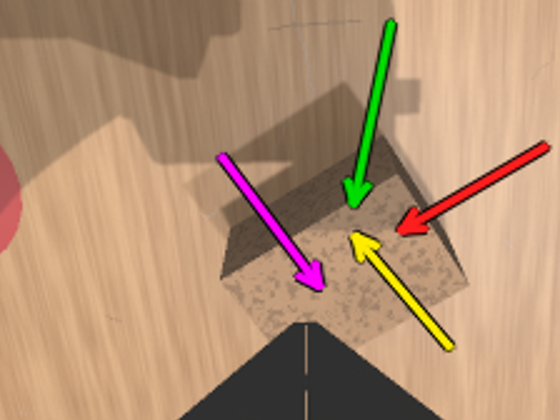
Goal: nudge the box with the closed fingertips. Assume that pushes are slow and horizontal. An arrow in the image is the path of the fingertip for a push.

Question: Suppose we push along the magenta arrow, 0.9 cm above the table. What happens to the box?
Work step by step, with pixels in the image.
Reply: The push goes from (222, 157) to (319, 286).
In the image, it goes mostly down.
The center of mass is at (342, 255). Projected to the push's height, it's at (340, 243).
The push's line passes left of the center of mass.
Pushing down, left of the center of mass, turns it counterclockwise.
Answer: It slides, and turns counterclockwise by about 35° (seen from above).
